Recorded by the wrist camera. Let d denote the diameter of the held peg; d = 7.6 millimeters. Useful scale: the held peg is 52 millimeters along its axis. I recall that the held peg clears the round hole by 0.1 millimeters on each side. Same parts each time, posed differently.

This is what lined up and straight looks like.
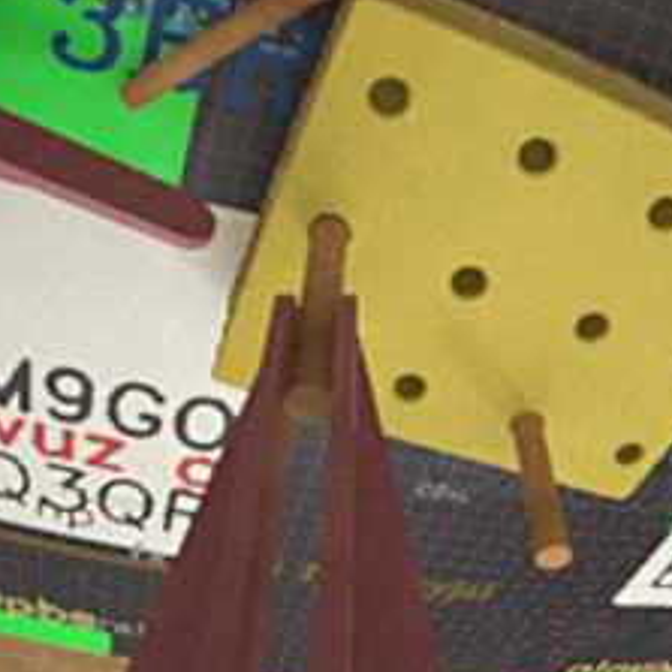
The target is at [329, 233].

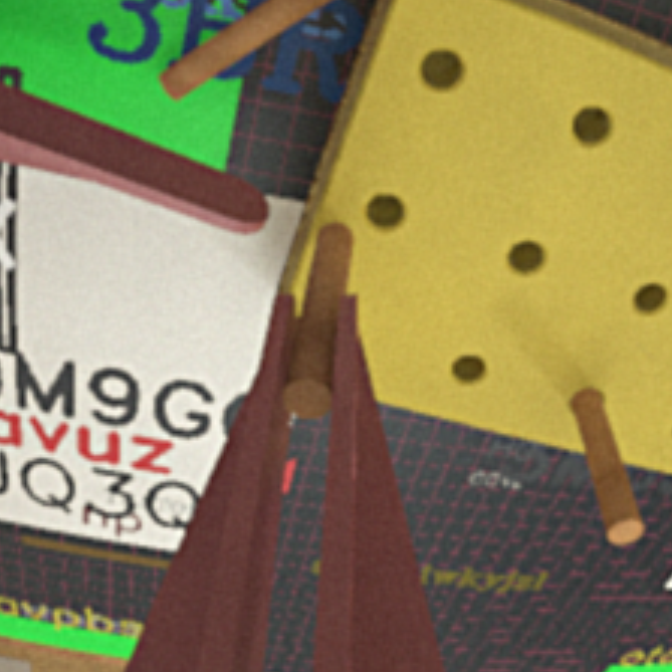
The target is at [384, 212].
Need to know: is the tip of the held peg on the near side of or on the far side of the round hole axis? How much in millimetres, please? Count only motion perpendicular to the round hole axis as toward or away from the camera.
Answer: Far side, 6.3 mm
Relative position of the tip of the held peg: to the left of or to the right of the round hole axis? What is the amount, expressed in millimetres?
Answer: Left, 9.7 mm
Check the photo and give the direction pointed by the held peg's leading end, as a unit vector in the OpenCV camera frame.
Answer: [0.03, -0.52, 0.86]

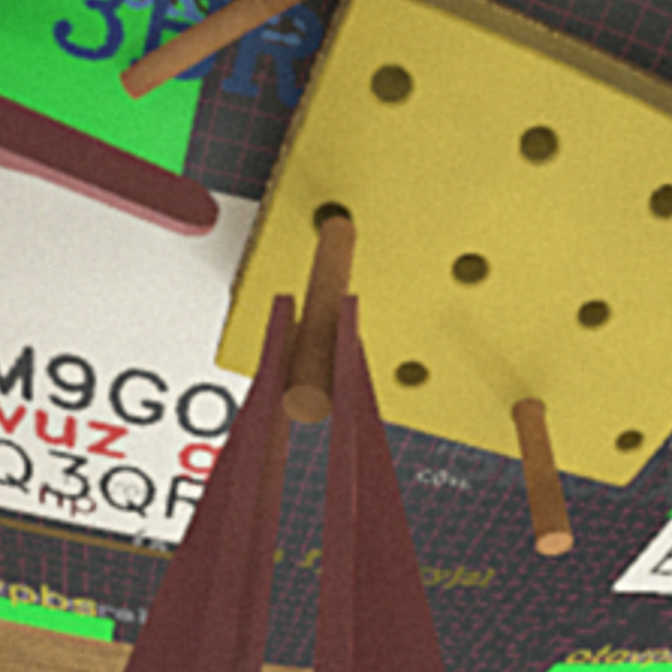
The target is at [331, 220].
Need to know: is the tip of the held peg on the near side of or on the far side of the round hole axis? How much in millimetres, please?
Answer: Far side, 1.6 mm
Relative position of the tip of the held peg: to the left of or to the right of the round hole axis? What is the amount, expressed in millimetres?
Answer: Right, 1.6 mm
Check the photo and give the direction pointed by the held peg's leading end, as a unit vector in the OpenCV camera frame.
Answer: [0.05, -0.55, 0.83]

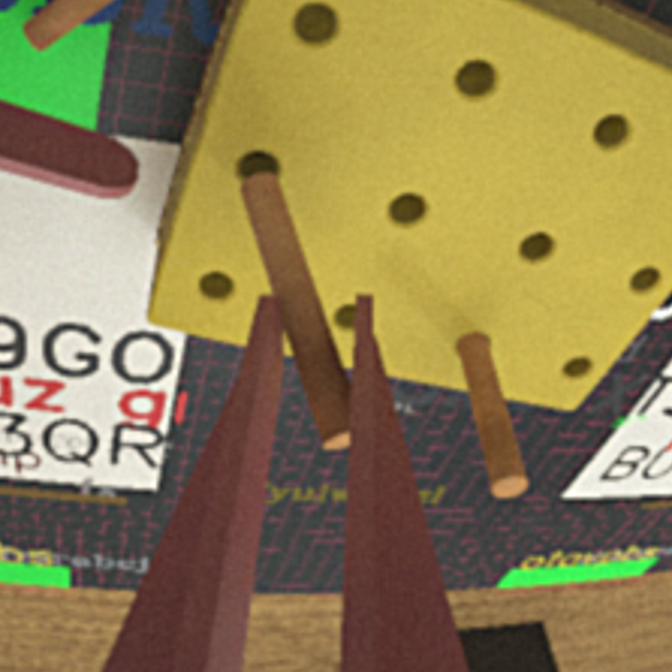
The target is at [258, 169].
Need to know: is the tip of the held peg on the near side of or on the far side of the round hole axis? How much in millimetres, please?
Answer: Far side, 1.5 mm
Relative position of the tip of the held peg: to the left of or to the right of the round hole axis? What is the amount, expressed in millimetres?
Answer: Right, 0.2 mm
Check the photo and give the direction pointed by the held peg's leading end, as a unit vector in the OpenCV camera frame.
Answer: [-0.33, -0.85, 0.41]

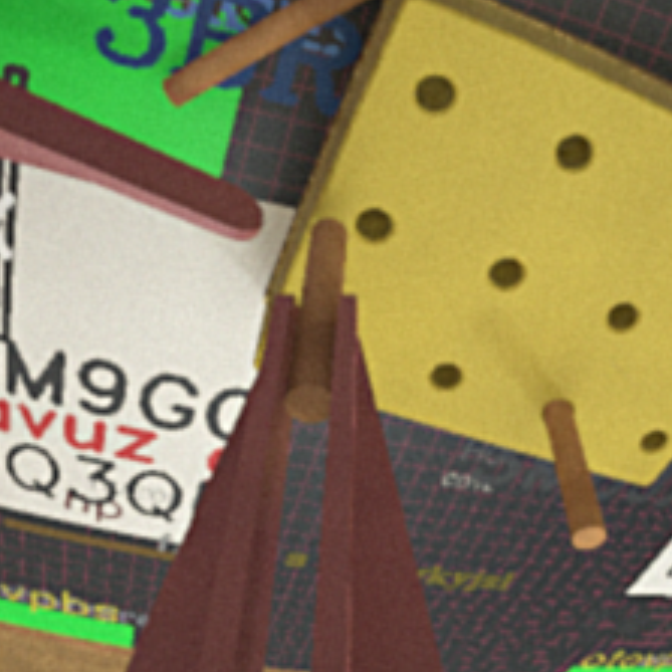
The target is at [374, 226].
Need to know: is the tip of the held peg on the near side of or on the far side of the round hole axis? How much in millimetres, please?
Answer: Near side, 0.7 mm
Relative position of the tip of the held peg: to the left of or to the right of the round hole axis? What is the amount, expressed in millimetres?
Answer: Left, 9.2 mm
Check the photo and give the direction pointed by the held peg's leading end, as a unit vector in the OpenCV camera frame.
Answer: [0.00, -0.55, 0.84]

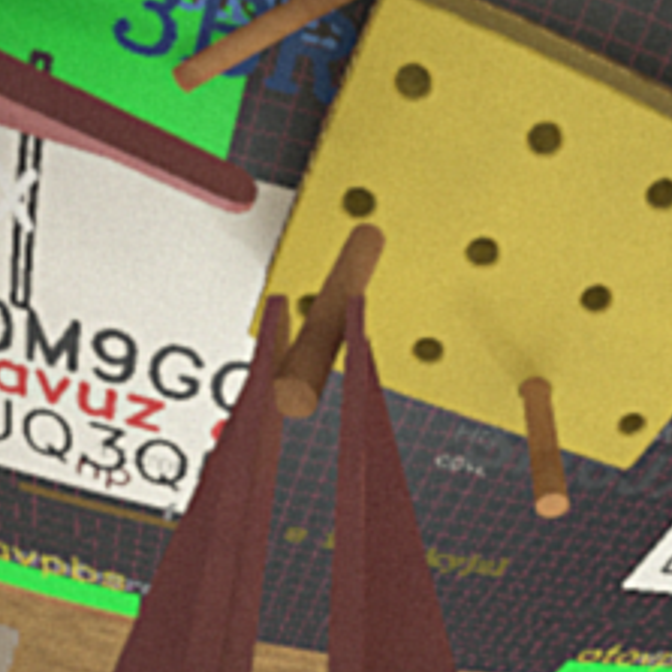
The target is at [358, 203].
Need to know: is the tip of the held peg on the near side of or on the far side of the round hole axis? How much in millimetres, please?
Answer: Near side, 2.6 mm
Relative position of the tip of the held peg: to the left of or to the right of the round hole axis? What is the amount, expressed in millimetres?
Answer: Right, 3.3 mm
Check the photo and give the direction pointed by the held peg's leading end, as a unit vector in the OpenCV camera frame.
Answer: [0.20, -0.51, 0.84]

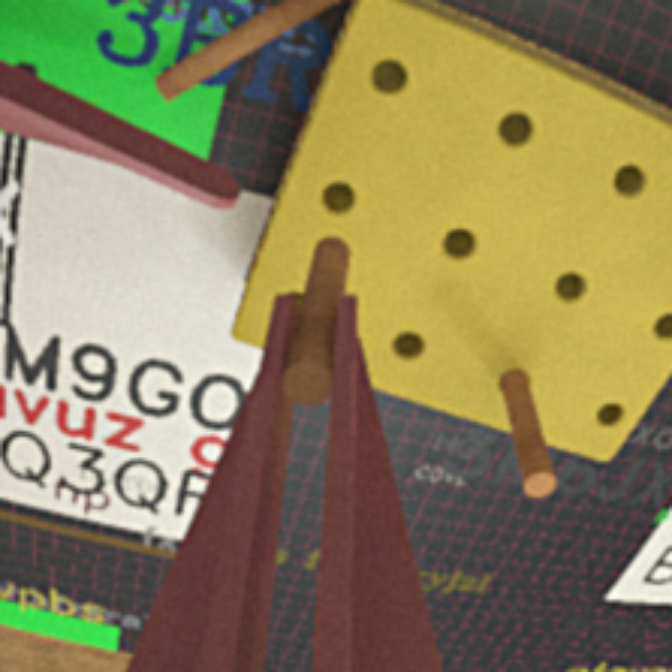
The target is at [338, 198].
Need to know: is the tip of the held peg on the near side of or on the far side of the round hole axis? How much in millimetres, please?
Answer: Far side, 1.8 mm
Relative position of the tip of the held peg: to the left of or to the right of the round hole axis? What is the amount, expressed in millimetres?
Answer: Right, 0.3 mm
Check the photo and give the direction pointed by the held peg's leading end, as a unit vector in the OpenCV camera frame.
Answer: [0.01, -0.42, 0.91]

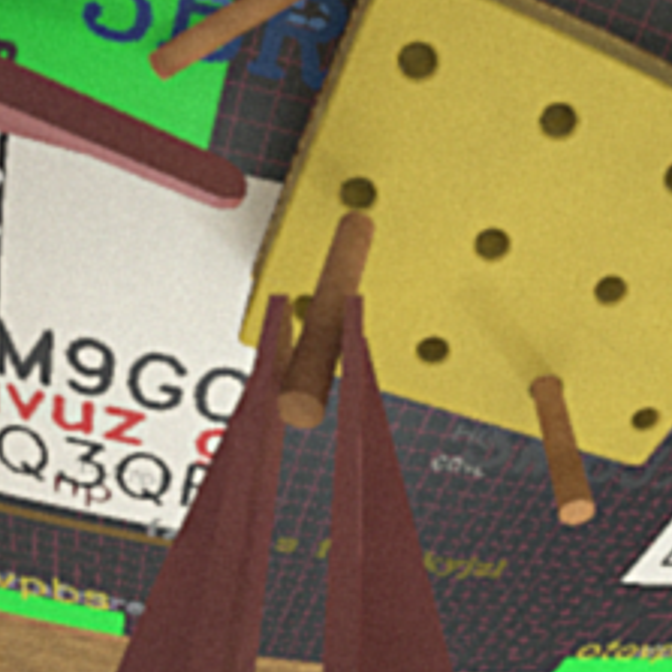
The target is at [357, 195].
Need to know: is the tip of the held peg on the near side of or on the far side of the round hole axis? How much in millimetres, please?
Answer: Far side, 2.9 mm
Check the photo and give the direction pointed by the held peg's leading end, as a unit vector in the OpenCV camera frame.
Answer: [0.14, -0.59, 0.79]
